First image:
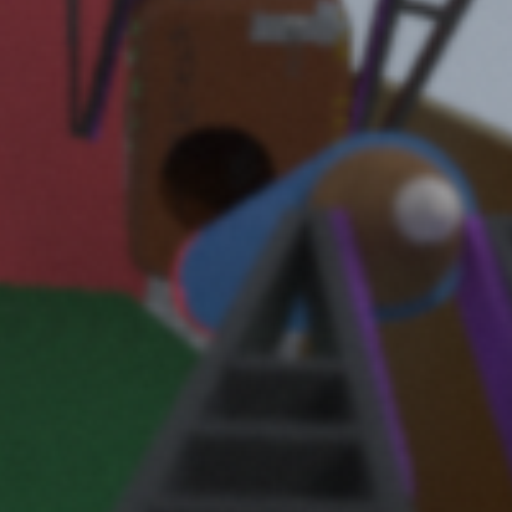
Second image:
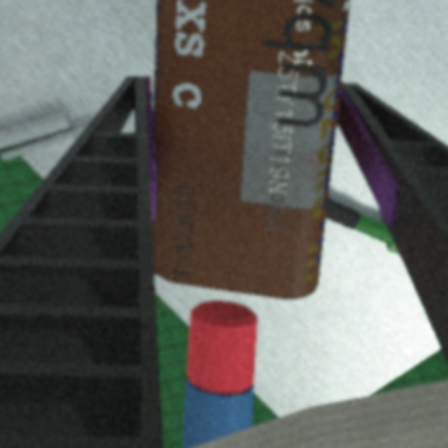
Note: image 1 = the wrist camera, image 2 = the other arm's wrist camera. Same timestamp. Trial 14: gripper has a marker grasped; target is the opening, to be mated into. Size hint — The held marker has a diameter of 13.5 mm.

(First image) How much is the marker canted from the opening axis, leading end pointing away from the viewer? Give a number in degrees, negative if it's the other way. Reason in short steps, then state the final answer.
Leading end at (226, 283)
50 mm back along its center line: (273, 266)
If it were straight, that would be at (249, 445)
The difference has a component of 162.3 px toward the viewer
At about 9.43 px/mm, that's 162.3 / 9.43 = 17.2 mm
Its rear end leans asin(17.2 / 50) = 20° that way, so its leading end points away from the viewer
=> 20
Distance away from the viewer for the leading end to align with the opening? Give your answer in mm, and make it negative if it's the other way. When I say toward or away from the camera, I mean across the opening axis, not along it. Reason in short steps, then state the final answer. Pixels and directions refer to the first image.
The first image: leading end at (226, 283), opening at (217, 181)
The second image: leading end at (224, 309), opening at (228, 211)
Let g be the gap along the axis, d the offset away from the first image's camera, and s the offset to the right in the first image
s ≈ -0.8 mm
In the first image it looks 12.2 mm out along the axis: 0.29 g + 0.96 d = 12.2
In the second image it looks 19.2 mm out along the axis: 0.83 g - 0.54 d + 0.14 s = 19.2
Solving: g = 26.4 mm, d = 4.7 mm
=> -4.7
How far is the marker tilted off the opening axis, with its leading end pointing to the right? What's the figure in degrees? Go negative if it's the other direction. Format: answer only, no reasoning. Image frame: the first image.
-6
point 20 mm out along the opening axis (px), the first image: (224, 228)
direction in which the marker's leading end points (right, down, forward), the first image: [-0.04, 0.15, 0.99]
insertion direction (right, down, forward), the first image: [0.00, -0.21, 0.98]
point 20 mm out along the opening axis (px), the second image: (223, 299)
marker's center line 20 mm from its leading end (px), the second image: (218, 408)
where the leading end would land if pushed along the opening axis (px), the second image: (231, 197)
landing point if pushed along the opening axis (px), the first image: (216, 216)
